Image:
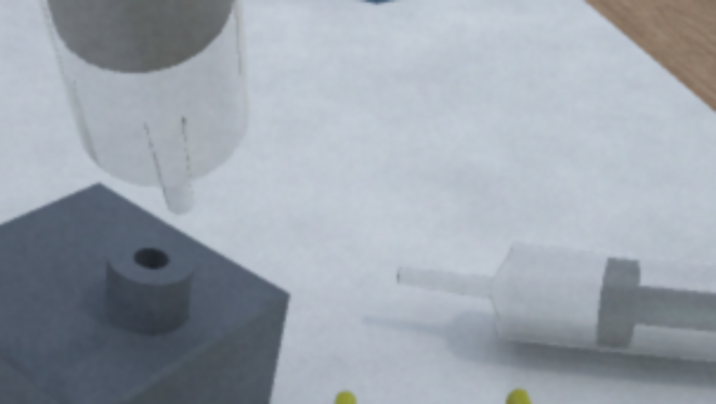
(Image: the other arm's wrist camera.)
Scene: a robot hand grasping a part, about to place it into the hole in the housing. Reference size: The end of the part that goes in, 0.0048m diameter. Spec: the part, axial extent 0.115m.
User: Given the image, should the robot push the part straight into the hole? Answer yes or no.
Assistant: No. Tilt the part's tail end 9° to the right and 31° further from the camera, pivoting on its tip. Move the part 3.2 mm to the left and 11.3 mm further from the camera. Then slide it straight in.

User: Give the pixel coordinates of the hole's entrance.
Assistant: [151, 258]

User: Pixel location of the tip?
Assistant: [180, 202]

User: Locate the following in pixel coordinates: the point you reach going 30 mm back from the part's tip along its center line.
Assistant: [155, 70]

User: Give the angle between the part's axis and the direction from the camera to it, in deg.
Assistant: 29°

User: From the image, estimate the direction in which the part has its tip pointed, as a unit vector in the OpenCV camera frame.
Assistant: [-0.07, 0.61, 0.79]

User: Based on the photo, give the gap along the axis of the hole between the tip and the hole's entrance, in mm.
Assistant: 17.4 mm

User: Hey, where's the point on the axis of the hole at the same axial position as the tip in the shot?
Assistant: [162, 158]

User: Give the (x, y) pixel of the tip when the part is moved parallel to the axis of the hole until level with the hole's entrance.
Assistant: [168, 306]
